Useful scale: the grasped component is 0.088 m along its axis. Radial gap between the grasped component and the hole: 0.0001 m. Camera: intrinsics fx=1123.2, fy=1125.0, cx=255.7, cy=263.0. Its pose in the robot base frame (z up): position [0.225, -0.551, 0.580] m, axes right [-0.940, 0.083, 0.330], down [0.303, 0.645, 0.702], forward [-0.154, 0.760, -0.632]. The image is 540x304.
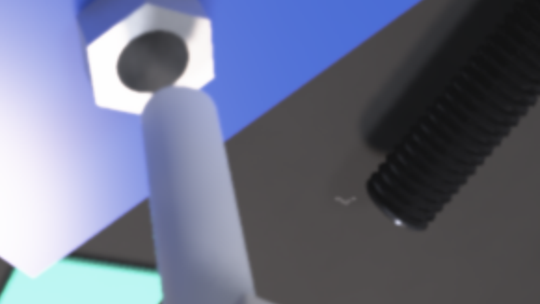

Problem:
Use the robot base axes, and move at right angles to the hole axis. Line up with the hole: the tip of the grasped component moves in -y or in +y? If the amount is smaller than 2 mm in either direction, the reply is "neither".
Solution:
-y
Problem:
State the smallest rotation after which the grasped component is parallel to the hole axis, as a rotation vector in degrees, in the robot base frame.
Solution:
[-6, -10, 0]
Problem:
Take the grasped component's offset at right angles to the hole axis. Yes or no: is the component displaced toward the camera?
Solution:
No
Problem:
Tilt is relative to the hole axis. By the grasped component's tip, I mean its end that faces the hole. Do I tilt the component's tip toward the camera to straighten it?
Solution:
Yes.
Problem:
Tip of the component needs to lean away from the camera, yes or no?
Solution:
No
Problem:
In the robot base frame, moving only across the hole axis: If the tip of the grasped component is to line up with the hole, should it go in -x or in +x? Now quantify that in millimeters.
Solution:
+x, 0.9 mm
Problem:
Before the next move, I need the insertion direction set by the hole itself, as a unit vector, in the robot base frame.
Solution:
[0.00, 0.00, -1.00]
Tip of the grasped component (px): (178, 117)
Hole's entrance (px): (152, 62)
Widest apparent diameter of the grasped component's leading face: 77 px
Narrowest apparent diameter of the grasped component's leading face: 63 px
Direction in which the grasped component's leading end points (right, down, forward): [-0.15, -0.67, 0.73]
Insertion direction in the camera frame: [-0.33, -0.70, 0.63]
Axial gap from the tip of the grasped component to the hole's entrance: 9.6 mm
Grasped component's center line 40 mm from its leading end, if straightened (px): (262, 300)
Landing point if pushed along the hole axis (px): (161, 81)
